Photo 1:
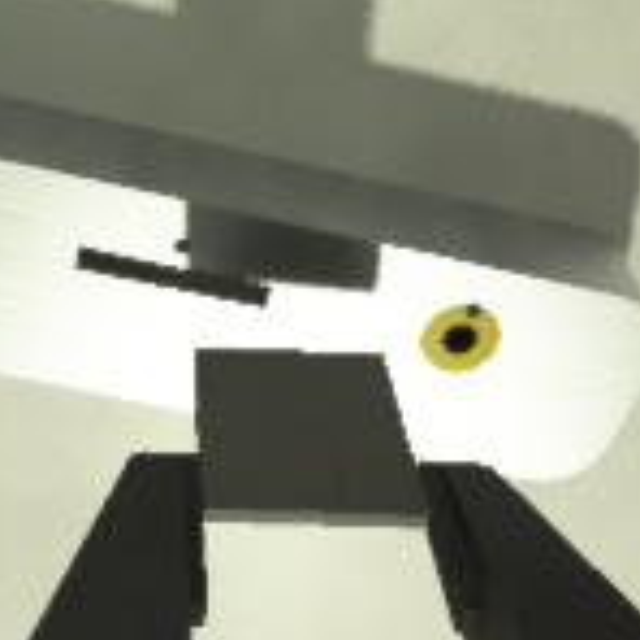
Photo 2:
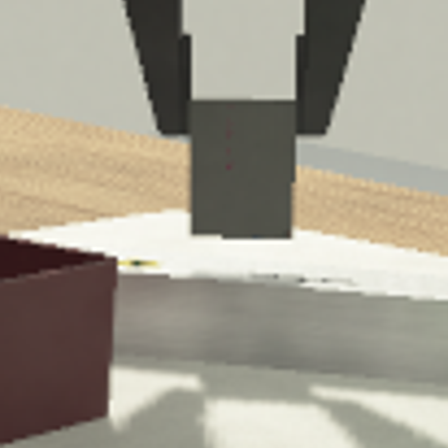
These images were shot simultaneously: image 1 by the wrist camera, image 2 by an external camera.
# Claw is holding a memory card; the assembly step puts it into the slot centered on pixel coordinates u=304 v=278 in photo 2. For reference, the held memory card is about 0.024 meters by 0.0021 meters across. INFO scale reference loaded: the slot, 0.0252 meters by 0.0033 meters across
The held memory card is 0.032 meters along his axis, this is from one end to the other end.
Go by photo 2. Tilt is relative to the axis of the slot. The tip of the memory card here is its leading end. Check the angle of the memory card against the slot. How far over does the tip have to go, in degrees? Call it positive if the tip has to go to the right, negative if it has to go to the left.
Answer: -3.0°

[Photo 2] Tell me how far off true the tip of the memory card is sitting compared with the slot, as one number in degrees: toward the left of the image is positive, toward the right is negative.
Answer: -3.0°

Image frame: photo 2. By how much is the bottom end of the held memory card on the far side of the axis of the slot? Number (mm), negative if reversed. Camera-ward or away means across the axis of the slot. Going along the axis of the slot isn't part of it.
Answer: 5.1

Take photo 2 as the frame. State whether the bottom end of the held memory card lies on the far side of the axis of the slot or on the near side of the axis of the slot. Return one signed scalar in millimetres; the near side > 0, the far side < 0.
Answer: -5.1

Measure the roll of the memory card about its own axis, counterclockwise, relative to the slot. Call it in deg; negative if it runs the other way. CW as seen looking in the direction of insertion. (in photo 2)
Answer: 9.4

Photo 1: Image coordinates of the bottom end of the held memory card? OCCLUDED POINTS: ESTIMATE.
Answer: (287,355)

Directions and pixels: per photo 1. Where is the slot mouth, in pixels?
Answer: (173,278)

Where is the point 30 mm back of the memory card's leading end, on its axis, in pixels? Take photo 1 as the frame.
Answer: (313,506)

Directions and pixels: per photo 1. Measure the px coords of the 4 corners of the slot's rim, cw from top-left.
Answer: (78,245), (273,287), (266,309), (74,268)

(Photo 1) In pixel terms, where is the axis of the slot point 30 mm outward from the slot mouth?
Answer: (164,415)

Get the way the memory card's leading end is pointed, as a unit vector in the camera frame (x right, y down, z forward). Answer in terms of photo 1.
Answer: [-0.01, -0.65, 0.76]

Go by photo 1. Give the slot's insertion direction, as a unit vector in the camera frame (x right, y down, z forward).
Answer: [0.05, -0.66, 0.75]

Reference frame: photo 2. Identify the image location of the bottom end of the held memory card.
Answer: (241,237)

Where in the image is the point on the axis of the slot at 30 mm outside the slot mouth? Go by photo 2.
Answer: (313,148)

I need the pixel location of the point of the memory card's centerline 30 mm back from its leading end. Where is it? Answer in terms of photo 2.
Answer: (242,108)

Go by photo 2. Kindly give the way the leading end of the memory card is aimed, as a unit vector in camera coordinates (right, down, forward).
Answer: [-0.01, 0.99, 0.11]

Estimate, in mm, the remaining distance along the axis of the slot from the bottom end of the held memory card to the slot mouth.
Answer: 7.7 mm

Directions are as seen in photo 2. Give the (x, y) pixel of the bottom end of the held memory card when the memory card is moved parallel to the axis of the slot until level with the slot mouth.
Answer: (239,270)

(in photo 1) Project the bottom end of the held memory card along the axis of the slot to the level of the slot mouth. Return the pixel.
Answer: (285,323)

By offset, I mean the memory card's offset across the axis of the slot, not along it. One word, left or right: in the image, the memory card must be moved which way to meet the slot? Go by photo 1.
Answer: left

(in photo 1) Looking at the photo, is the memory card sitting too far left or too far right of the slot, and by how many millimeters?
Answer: Too far right, 14.3 mm
